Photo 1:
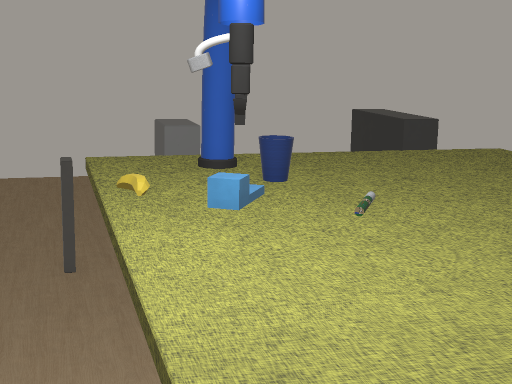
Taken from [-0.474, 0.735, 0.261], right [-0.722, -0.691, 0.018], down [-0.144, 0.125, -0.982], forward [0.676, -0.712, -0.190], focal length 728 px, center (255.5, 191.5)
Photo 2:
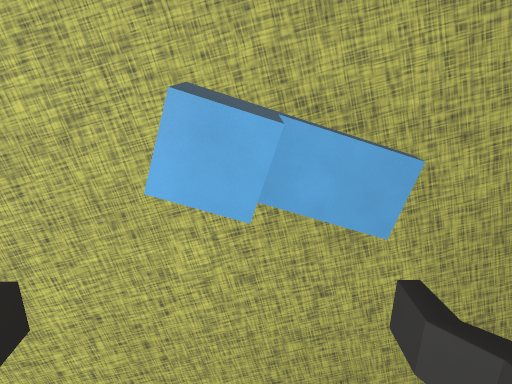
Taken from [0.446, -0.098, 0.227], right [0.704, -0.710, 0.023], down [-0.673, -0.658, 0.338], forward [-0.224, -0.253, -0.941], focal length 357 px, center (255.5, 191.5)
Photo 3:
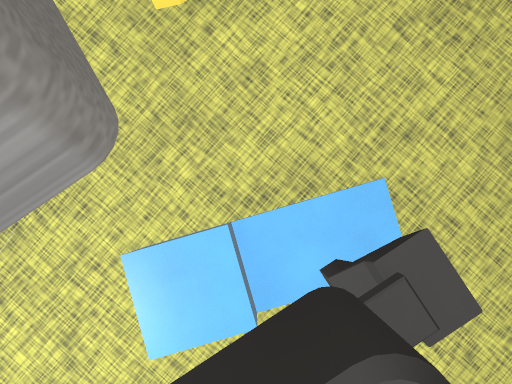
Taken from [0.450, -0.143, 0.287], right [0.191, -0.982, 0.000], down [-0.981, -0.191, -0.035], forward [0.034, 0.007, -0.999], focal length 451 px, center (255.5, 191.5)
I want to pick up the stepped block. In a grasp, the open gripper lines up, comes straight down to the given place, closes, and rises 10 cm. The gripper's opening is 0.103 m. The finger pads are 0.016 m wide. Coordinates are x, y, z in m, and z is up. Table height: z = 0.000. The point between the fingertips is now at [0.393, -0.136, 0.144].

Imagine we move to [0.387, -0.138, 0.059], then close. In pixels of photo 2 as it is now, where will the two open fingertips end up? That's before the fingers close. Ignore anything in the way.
[119, 209] and [322, 209]

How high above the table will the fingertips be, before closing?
0.059 m

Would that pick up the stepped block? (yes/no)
no

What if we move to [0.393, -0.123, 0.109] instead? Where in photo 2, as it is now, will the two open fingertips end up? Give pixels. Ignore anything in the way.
[50, 224] and [335, 224]

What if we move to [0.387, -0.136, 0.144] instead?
[13, 318] and [377, 316]

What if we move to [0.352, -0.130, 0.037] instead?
[83, 225] and [261, 225]

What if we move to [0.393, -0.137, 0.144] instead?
[29, 310] and [396, 308]

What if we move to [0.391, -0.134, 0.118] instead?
[61, 259] and [357, 258]

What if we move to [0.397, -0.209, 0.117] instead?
[232, 365] and [489, 362]

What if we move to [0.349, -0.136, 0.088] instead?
[43, 285] and [271, 284]
